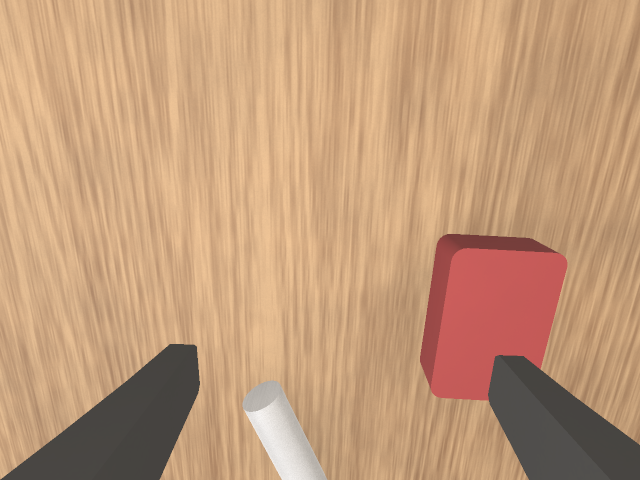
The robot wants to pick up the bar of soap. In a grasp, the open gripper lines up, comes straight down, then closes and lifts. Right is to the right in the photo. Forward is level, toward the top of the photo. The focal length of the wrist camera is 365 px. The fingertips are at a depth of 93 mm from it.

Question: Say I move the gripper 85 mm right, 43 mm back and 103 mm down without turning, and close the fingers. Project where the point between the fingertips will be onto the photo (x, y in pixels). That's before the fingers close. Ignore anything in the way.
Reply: (489, 322)

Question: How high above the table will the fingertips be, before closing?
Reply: 20 mm

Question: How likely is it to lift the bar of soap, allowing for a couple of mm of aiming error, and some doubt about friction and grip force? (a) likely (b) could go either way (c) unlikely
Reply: a

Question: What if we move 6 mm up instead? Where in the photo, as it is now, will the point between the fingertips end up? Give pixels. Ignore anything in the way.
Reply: (343, 385)
